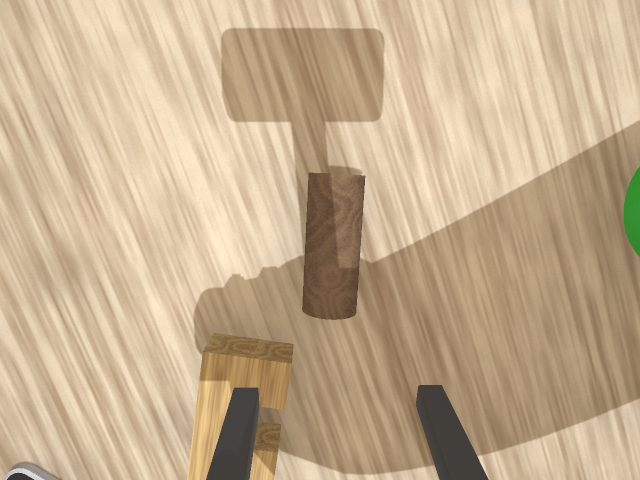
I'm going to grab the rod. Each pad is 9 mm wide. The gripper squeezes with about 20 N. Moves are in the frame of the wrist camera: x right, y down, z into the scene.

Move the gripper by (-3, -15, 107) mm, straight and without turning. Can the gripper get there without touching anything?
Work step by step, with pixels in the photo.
Path of the gripper's tip: (338, 396) to (324, 301)
Height above the table: 126 mm to 18 mm
Nothing is in the way.
Answer: Yes
